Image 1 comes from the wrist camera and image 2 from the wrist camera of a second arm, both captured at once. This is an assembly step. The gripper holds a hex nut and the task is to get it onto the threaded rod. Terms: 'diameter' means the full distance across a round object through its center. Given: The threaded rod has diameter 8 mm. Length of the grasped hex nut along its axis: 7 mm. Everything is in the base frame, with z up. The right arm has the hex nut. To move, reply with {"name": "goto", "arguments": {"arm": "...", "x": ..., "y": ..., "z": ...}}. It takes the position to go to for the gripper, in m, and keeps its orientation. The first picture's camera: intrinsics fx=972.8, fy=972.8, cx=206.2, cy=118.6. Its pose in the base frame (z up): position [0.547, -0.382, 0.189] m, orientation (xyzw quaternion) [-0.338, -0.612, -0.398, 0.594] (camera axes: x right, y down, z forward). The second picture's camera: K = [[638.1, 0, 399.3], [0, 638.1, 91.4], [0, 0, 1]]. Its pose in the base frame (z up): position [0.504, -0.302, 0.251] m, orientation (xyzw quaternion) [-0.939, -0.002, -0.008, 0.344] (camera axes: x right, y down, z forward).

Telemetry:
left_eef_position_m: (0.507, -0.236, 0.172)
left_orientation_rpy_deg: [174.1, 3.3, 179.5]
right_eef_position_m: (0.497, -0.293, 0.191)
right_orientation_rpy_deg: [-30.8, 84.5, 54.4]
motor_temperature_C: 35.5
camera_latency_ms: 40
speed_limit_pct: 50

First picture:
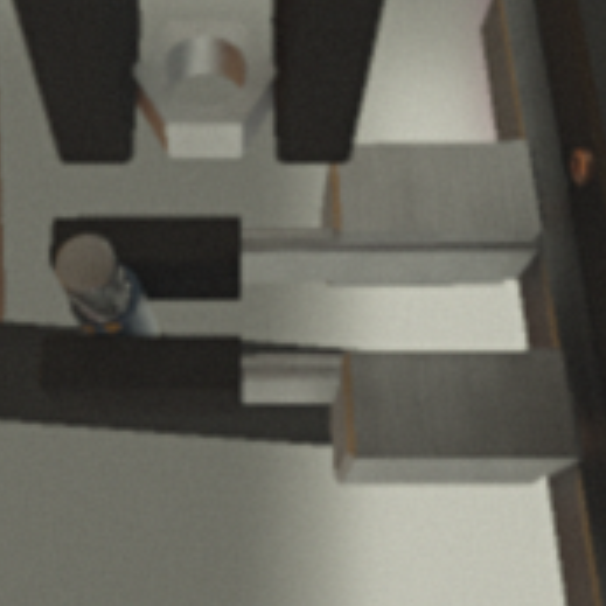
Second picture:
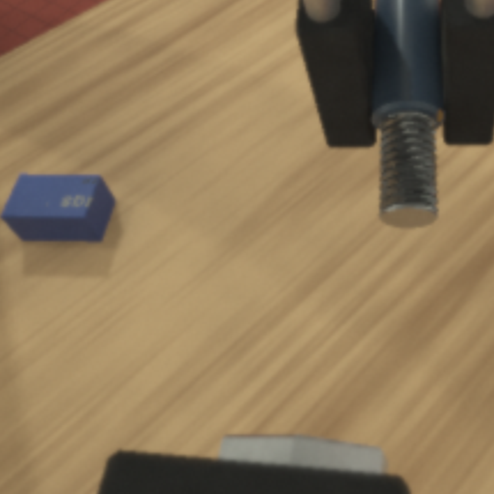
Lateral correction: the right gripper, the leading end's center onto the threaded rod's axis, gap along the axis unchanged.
{"name": "goto", "arguments": {"arm": "right", "x": 0.506, "y": -0.290, "z": 0.174}}
